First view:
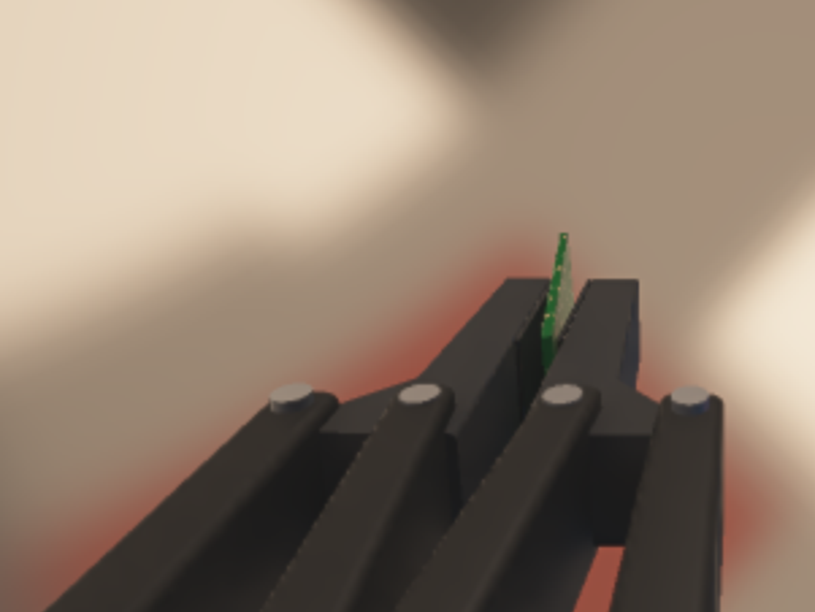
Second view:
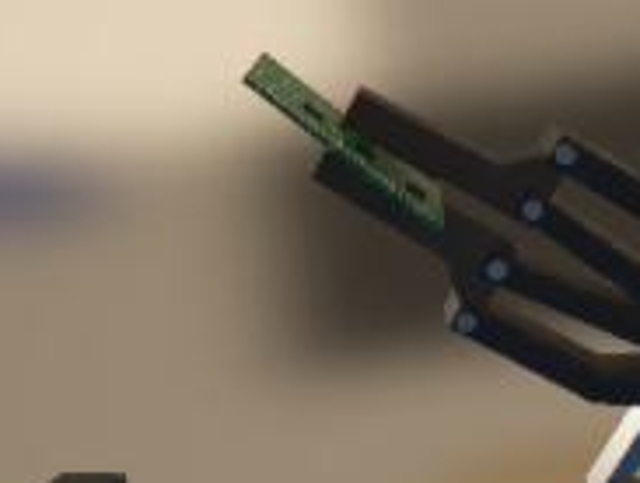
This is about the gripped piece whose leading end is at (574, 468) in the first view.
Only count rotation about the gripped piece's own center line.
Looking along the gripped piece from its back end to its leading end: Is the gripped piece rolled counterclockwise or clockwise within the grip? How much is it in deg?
counterclockwise, 9 degrees

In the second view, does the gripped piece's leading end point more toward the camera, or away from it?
toward
